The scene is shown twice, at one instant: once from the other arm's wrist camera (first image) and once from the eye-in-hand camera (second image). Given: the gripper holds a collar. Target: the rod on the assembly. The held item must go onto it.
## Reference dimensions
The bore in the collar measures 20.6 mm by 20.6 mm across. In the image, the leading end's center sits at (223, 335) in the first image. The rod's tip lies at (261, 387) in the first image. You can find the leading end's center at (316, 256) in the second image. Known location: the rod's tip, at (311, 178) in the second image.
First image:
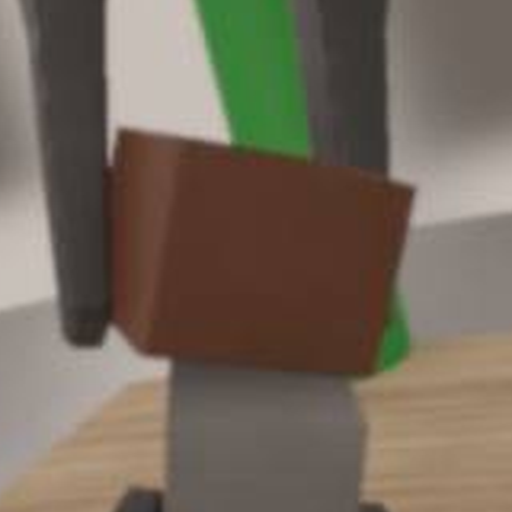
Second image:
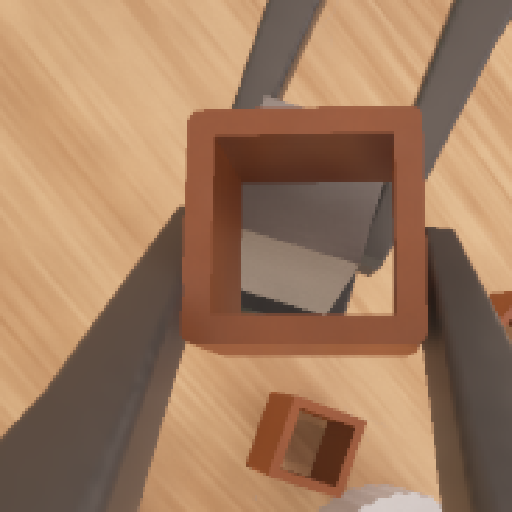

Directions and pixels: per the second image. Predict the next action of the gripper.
Tilt the collar's tail end 8 degrees right, pivoting on its leading end. Turn it 16 degrees clockwise, as seen from its tail end. Move the collar 0.6 mm left and 11.7 mm up in the image. Then guide it straight on.
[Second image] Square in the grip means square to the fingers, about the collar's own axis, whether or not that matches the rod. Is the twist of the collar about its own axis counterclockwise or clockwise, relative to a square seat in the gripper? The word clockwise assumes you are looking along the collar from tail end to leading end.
Counterclockwise
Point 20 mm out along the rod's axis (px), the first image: (274, 200)
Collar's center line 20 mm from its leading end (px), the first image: (256, 164)
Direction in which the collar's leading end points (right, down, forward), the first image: [-0.19, 0.91, 0.37]
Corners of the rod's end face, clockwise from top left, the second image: (264, 95), (396, 135), (359, 264), (222, 222)
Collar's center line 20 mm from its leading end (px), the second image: (304, 225)
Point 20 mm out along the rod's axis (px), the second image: (323, 130)
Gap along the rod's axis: 2.3 mm
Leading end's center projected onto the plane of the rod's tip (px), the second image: (315, 259)
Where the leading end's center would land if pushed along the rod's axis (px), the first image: (222, 354)
